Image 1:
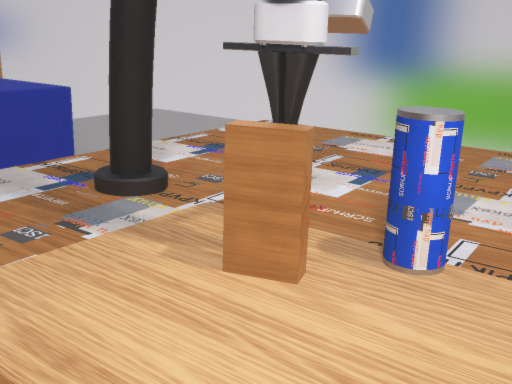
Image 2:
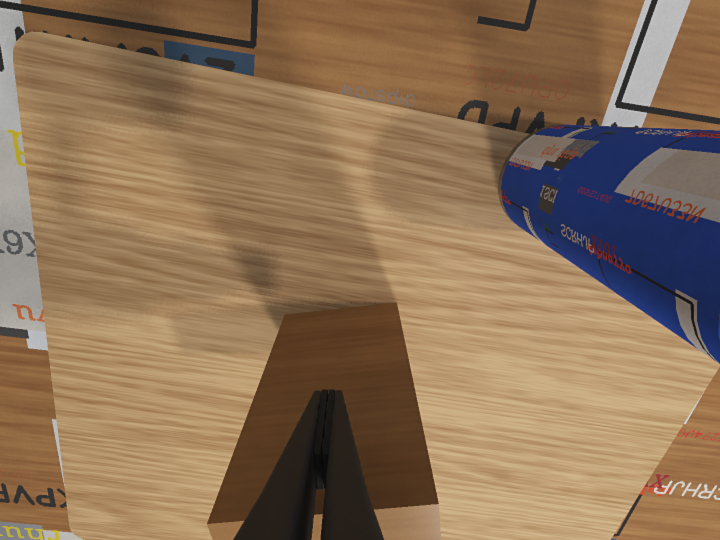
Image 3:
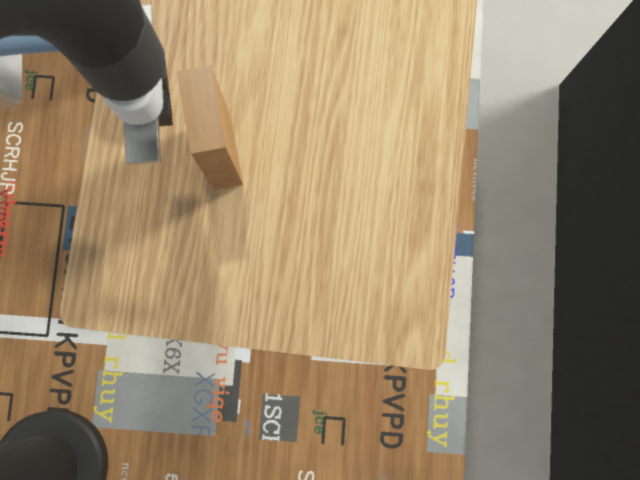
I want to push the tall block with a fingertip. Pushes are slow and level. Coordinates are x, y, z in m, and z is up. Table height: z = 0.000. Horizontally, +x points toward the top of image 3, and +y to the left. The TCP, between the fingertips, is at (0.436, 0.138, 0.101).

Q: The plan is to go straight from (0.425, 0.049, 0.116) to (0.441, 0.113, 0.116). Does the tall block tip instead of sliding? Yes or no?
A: Yes
